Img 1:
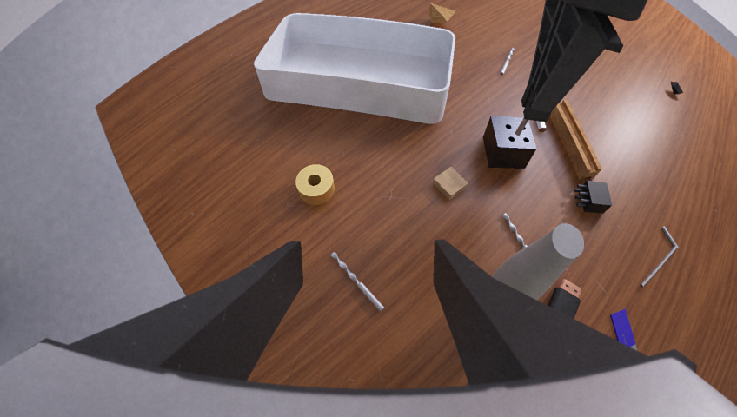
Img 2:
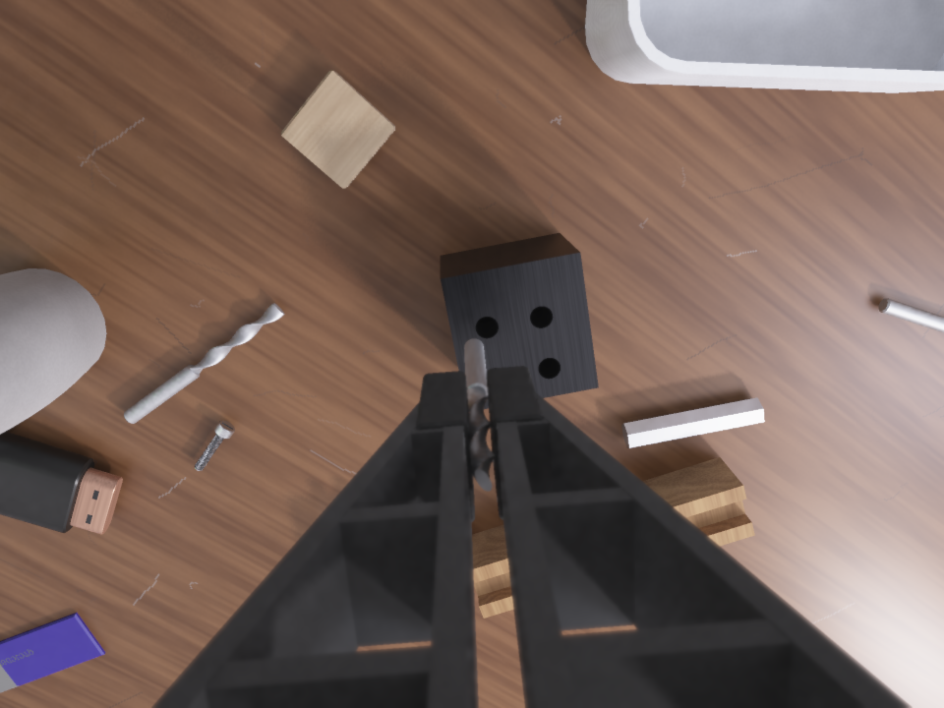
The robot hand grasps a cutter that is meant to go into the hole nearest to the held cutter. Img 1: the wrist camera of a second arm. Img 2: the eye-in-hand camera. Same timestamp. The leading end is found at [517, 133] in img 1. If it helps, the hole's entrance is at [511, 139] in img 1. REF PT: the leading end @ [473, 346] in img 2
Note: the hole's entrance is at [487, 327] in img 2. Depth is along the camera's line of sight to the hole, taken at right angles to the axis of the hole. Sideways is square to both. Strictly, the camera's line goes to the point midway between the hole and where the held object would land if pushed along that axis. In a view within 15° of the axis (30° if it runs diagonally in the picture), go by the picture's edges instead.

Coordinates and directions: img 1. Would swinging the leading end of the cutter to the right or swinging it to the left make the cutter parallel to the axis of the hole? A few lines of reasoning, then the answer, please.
Leading end at [517, 133]
10 mm back along its center line: [521, 126]
If it were straight, that would be at [520, 126]
The difference has a component of 0.7 px to the right
At about 1.17 px/mm, that's 0.7 / 1.17 = 0.6 mm
Its tail end leans asin(0.6 / 10) = 3° that way, so its leading end points to the left
Answer: Right
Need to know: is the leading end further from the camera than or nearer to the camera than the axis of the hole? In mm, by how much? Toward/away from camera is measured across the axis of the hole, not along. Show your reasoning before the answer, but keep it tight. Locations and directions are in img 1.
Img 1: leading end at [517, 133], hole at [511, 139]
Img 2: leading end at [473, 346], hole at [487, 327]
Let g be the gap along the axis, d the offset away from img 1's camera, and s the offset to the right in img 1
s ≈ 2.5 mm
In img 1 it looks 6.6 mm out along the axis: 0.69 g + 0.72 d = 6.6
In img 2 it looks -4.2 mm across the axis (right is positive): 0.82 d - 0.57 s = -4.2
Solving: g = 13.1 mm, d = -3.4 mm
Answer: Nearer, 3.4 mm
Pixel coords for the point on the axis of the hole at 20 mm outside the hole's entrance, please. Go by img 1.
[518, 125]
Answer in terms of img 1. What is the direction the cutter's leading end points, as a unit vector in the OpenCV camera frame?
[-0.04, 0.43, 0.90]
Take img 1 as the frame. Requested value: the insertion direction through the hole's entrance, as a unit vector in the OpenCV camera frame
[0.01, 0.46, 0.89]
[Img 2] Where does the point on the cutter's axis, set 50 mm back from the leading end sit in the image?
[481, 447]
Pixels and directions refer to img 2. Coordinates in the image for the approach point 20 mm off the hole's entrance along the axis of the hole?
[492, 351]
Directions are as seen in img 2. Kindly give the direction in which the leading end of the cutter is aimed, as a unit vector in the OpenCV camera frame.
[-0.03, -0.37, 0.93]
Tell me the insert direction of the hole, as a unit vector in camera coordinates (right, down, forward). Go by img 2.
[-0.05, -0.31, 0.95]
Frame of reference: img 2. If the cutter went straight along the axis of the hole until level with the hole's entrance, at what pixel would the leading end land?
[471, 331]
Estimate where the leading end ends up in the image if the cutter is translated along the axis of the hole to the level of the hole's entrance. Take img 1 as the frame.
[512, 142]
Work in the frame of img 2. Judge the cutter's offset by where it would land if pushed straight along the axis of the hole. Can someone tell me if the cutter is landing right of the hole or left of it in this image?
It's landing left of it.
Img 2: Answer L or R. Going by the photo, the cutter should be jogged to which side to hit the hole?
R
